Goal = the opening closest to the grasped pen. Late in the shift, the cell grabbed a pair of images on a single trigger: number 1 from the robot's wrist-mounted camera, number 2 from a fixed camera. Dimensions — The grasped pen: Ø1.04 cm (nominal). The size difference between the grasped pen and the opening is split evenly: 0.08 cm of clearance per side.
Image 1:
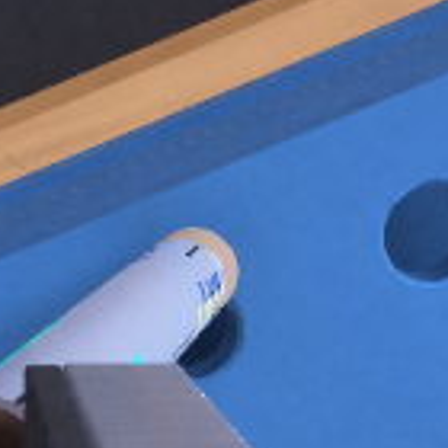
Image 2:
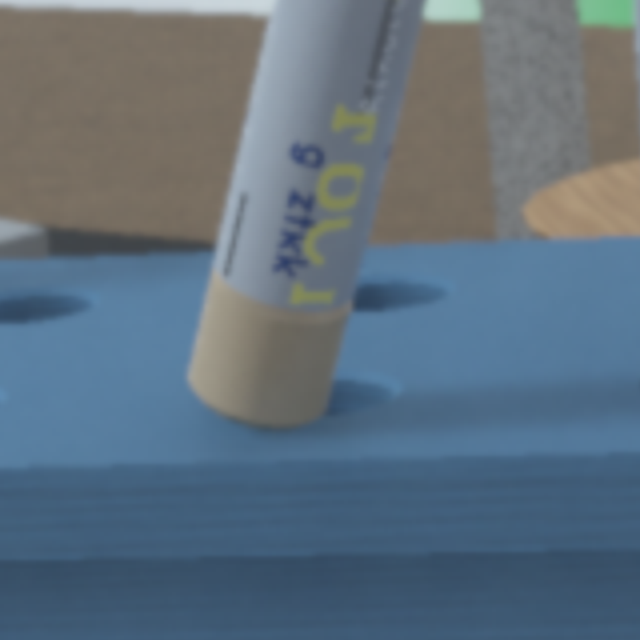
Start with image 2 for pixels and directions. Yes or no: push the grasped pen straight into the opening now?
No. Tilt the grasped pen's tail end 16.6 degrees left and 13.1 degrees away from the camera, pivoting on its leading end. Shift the grasped pen 4.5 mm right and 6.7 mm away from the camera. Then guide it straight in.
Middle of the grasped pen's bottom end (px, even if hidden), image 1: x=195, y=270
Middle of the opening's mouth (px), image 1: x=190, y=333
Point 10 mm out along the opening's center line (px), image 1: x=206, y=354
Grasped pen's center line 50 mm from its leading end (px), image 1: x=91, y=367
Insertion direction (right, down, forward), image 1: [-0.06, -0.28, 0.96]
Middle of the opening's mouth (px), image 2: x=314, y=393
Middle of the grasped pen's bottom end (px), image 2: x=255, y=401
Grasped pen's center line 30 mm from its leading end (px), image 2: x=343, y=29
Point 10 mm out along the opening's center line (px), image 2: x=303, y=264
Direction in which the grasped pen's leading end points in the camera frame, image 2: [-0.20, 0.91, 0.35]
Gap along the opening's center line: 1.7 mm
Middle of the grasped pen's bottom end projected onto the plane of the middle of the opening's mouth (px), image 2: x=257, y=422
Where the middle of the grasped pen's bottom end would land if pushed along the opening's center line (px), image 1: x=192, y=267
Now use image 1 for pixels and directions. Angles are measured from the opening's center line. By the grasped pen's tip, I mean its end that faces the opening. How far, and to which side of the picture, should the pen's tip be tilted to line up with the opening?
21.0° to the left
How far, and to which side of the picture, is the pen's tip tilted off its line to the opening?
21.0° to the right
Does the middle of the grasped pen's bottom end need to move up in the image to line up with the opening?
No
